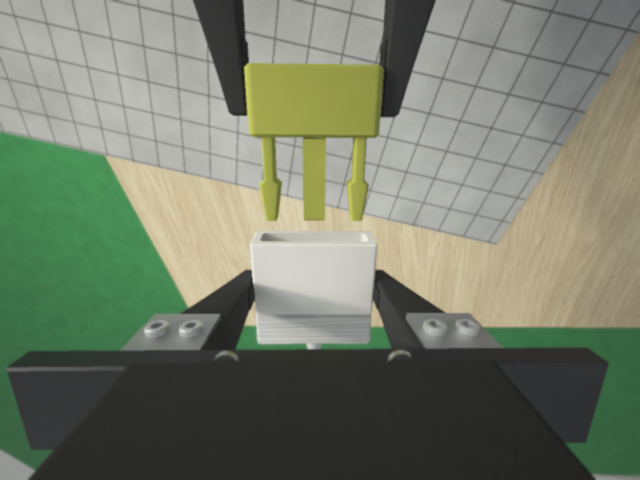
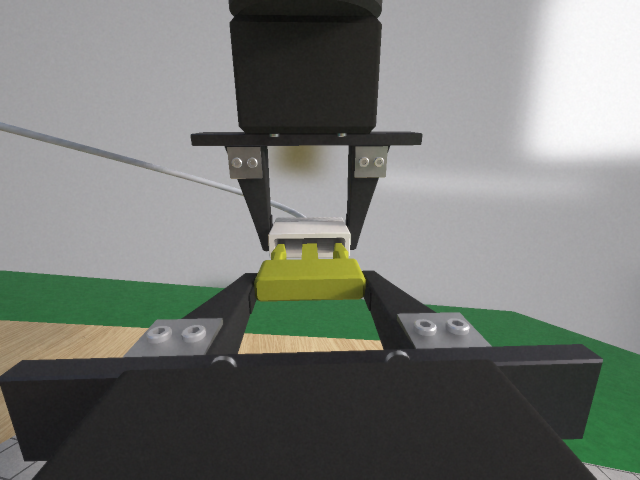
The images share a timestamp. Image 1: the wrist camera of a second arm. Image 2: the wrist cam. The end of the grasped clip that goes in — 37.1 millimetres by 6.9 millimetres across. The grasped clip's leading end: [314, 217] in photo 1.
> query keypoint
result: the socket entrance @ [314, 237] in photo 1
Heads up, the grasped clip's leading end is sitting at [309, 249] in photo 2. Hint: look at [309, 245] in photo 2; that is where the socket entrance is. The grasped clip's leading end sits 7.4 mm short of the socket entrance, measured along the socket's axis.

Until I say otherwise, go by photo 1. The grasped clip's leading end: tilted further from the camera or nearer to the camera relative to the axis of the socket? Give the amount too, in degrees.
0°

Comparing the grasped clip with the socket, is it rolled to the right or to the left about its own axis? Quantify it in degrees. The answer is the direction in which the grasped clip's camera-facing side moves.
0°

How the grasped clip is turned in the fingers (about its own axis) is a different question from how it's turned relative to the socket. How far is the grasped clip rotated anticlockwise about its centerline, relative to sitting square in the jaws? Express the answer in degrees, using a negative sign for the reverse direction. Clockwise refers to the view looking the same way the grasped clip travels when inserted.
0

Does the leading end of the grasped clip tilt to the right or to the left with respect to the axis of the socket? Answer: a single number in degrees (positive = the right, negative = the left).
0

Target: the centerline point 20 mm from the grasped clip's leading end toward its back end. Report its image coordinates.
[314, 160]

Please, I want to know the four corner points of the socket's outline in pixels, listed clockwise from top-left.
[262, 232], [365, 233], [368, 241], [259, 241]

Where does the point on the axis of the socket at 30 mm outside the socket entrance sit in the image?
[314, 152]

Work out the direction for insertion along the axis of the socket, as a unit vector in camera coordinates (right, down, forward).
[-0.01, 0.93, 0.36]

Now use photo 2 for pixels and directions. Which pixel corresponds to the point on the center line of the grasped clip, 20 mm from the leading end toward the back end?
[309, 263]

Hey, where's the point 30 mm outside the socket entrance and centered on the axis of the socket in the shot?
[309, 265]

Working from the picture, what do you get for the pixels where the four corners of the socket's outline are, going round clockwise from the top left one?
[273, 238], [345, 237], [345, 252], [274, 253]

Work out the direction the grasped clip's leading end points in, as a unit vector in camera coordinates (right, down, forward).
[-0.04, -0.25, 0.97]

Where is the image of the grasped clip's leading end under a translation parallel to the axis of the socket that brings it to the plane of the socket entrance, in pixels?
[309, 245]

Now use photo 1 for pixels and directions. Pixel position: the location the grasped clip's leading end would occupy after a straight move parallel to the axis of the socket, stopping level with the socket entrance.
[314, 237]
